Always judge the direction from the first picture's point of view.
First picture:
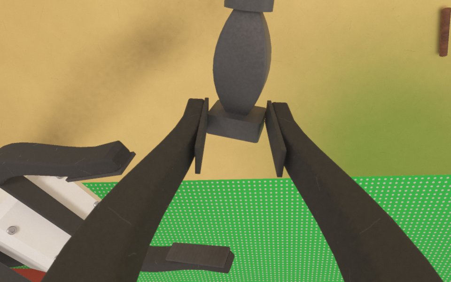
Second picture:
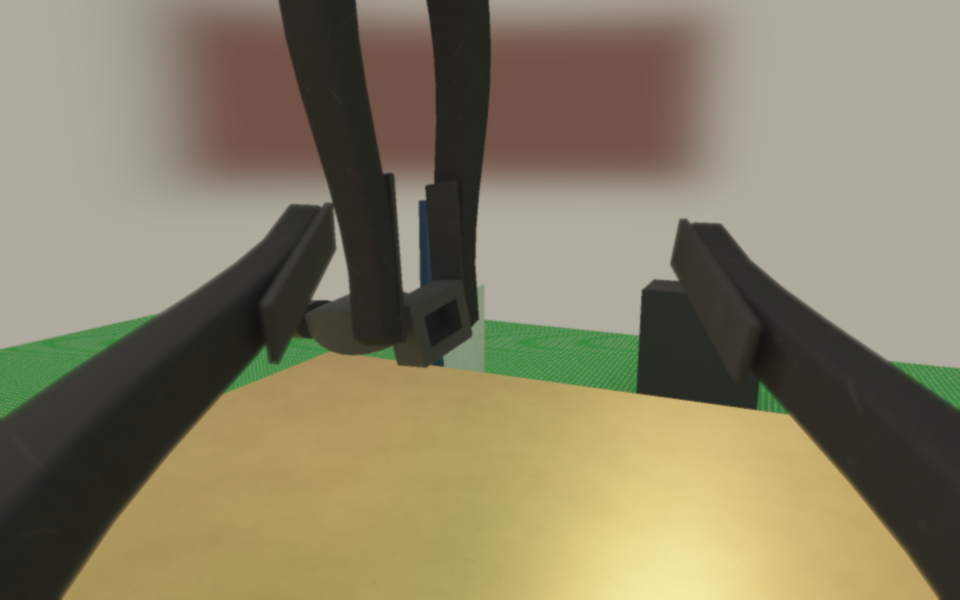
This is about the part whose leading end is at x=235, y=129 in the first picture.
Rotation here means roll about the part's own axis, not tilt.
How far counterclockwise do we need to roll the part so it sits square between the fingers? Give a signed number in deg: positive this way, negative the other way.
15
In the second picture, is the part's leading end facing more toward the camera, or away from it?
toward
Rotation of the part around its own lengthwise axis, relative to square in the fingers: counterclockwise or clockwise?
clockwise
